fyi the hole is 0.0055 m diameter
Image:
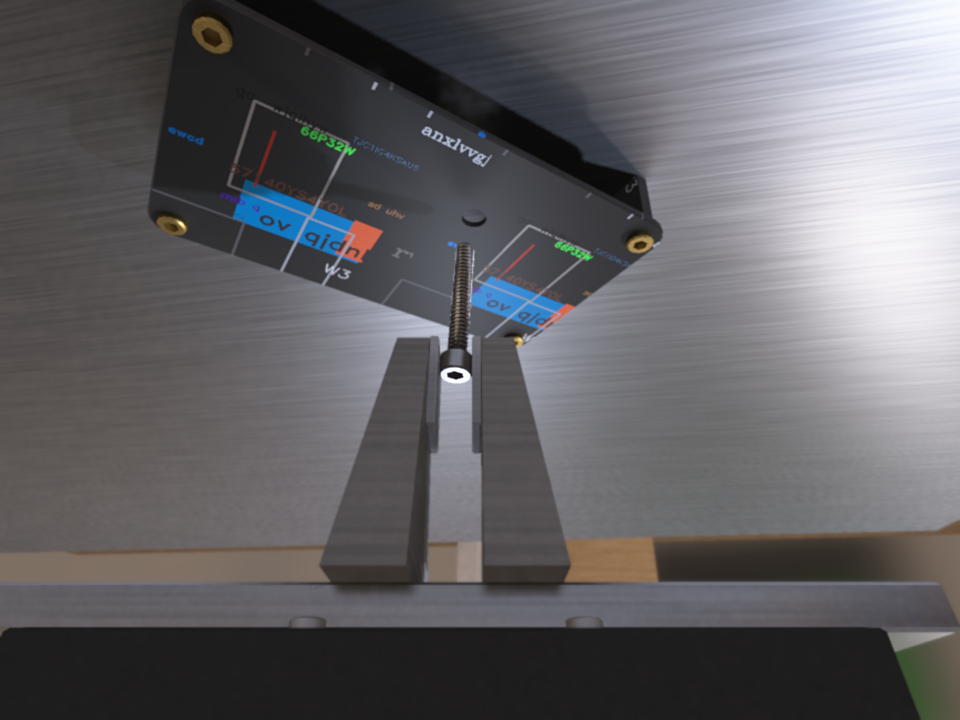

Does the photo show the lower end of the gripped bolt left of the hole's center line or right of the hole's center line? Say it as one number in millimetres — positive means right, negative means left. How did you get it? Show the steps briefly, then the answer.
Tip at (465, 248), hole at (474, 218)
Gap along the axis ≈ 8.6 mm
Pushed straight in, it lands at (466, 218)
Its miss has a component of 7.8 px left
Scale that way ≈ 4.53 px/mm
Offset = 7.8 / 4.53 = 1.7 mm
Answer: -1.7

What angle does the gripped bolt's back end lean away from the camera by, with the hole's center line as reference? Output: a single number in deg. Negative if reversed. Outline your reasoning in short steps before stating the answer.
Tip at (465, 248)
30 mm back along its center line: (455, 368)
If it were straight, that would be at (460, 371)
The difference has a component of 2.7 px toward the camera
At about 2.55 px/mm, that's 2.7 / 2.55 = 1.1 mm
Its back end leans asin(1.1 / 30) = 2° that way, so its tip points away from the camera
Answer: -2

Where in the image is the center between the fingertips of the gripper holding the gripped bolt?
(456, 352)

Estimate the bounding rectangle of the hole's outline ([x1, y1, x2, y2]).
[461, 209, 486, 227]

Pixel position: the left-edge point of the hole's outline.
(461, 218)

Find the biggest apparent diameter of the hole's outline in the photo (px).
25 px

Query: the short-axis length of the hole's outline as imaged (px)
17 px

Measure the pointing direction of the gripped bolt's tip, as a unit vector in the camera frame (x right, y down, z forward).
[0.05, -0.85, 0.53]

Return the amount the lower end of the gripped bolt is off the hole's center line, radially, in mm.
1.7 mm
